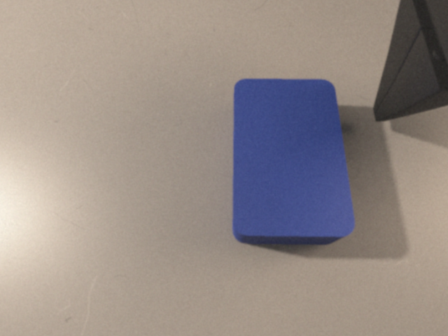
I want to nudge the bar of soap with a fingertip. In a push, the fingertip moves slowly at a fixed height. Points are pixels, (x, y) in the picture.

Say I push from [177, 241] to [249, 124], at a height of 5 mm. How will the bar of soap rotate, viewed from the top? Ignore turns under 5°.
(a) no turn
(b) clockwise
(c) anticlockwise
b
